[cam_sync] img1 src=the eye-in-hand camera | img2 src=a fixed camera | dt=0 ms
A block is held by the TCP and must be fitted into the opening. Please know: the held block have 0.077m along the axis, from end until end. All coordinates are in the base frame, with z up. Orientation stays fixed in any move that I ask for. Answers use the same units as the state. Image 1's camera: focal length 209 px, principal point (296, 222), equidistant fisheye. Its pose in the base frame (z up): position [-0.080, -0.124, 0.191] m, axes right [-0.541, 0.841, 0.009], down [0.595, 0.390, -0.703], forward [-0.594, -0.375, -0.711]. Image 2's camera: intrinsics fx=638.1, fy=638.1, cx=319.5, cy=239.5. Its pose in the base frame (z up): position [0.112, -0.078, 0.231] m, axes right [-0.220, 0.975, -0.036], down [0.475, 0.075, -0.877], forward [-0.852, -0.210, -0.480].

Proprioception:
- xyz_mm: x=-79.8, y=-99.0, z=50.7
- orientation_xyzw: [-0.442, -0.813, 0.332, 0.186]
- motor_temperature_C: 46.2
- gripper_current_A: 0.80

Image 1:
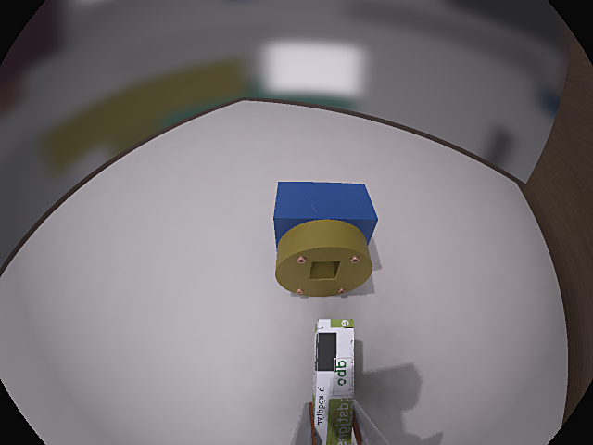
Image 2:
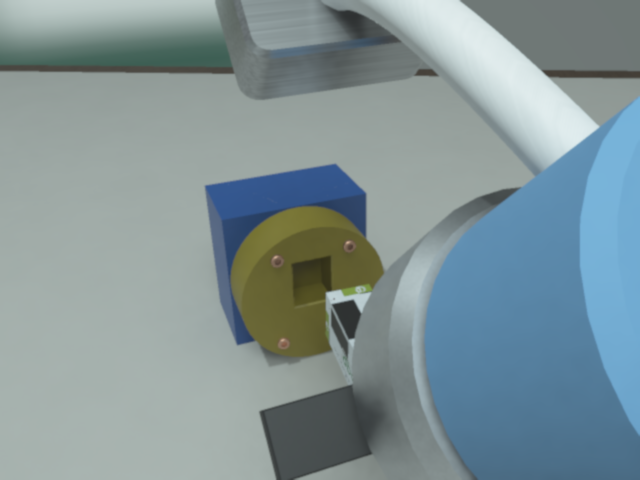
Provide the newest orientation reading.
[-0.442, -0.813, 0.332, 0.186]
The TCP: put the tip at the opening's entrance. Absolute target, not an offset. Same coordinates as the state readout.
x=-118.4, y=-124.6, z=38.7
